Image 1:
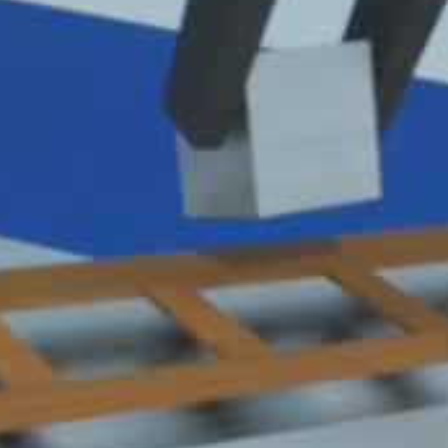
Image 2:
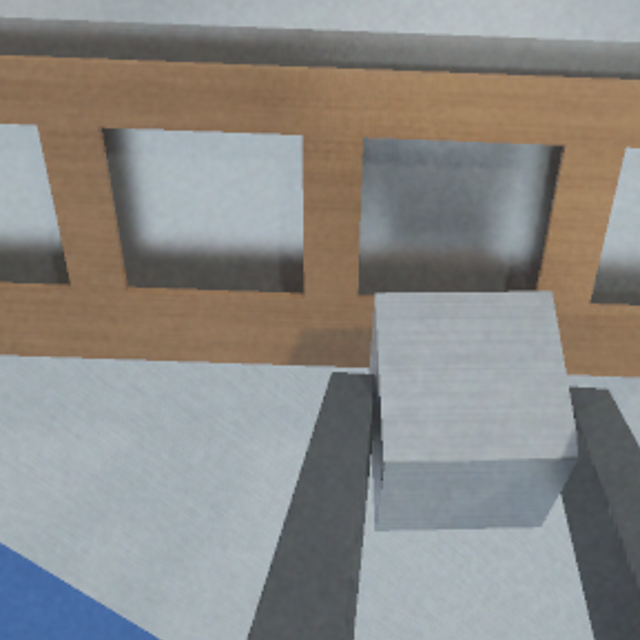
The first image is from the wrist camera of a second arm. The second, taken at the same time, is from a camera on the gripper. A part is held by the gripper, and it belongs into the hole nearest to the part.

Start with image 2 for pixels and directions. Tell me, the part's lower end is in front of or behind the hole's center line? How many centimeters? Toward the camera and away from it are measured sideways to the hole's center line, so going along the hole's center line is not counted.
1.10 cm behind
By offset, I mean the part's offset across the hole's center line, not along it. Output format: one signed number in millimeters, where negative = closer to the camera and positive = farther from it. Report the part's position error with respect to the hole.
11.0
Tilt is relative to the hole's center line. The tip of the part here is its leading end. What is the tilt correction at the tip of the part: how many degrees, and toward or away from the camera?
19° away from the camera
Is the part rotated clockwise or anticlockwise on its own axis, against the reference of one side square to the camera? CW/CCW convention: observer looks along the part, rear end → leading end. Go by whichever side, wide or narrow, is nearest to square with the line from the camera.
clockwise
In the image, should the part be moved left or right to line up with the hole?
Right
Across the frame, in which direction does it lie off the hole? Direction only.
left
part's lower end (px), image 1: (281, 207)
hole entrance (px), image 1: (301, 307)
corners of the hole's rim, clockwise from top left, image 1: (187, 284), (324, 268), (419, 331), (276, 351)
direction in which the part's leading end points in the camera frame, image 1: [0.11, 0.95, 0.30]
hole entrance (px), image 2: (454, 228)
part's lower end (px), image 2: (453, 338)
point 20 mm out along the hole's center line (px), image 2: (463, 300)
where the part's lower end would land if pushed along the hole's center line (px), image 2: (448, 283)
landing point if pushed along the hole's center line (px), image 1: (269, 284)
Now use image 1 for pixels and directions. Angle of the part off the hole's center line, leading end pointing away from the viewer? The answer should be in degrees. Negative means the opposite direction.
-14
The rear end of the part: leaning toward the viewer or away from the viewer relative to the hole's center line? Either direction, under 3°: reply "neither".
away
